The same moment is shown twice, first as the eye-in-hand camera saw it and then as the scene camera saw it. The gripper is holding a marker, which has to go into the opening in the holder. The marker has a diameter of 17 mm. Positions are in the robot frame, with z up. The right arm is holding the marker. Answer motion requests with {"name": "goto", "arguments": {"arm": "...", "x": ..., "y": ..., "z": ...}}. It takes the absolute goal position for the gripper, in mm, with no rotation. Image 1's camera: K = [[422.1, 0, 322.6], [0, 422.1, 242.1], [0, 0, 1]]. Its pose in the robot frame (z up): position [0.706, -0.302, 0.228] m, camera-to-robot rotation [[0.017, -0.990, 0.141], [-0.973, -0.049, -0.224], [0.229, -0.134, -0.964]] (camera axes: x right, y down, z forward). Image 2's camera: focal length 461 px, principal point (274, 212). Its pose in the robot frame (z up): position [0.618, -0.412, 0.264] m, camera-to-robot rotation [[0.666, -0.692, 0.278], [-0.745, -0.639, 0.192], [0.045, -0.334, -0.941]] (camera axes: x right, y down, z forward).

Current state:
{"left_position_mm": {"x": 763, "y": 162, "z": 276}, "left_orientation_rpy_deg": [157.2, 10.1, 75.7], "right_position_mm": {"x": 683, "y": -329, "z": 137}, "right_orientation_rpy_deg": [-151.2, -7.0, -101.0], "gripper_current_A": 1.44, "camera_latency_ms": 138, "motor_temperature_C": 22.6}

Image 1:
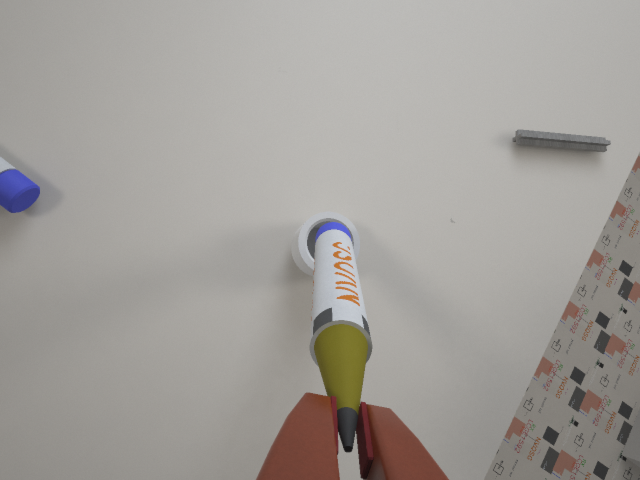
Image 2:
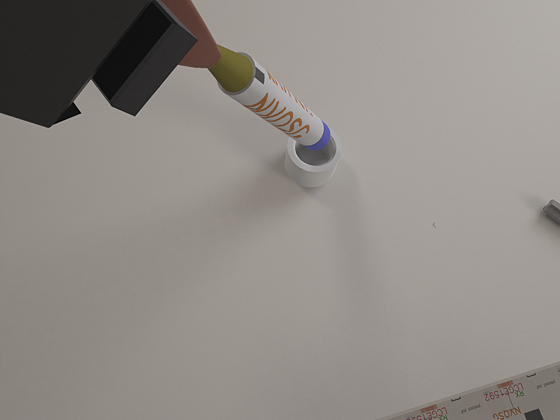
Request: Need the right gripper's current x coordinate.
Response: 683

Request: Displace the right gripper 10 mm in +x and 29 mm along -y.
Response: {"name": "goto", "arguments": {"arm": "right", "x": 693, "y": -358, "z": 137}}

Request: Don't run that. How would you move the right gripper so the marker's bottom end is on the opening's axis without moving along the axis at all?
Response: {"name": "goto", "arguments": {"arm": "right", "x": 682, "y": -330, "z": 137}}
